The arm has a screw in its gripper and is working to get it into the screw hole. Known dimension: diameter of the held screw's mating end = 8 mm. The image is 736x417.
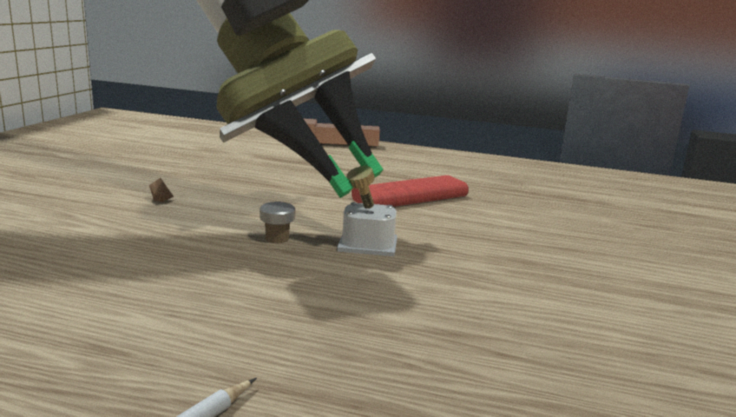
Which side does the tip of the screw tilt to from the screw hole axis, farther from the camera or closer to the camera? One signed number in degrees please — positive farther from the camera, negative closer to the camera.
14
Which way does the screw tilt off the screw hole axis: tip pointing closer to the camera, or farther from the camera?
farther
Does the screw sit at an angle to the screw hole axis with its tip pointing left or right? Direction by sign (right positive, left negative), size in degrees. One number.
17
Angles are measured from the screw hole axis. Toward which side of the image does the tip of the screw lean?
Right
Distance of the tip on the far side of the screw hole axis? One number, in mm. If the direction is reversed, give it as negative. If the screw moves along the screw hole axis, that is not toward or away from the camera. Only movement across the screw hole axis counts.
-0.1
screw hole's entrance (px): (368, 212)
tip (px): (369, 206)
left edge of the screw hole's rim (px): (363, 212)
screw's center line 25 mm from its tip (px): (360, 177)
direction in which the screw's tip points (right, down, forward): [0.24, 0.82, 0.52]
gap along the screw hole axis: 4.8 mm
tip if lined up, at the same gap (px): (369, 206)
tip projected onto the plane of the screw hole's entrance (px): (368, 212)
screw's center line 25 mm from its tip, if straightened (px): (371, 173)
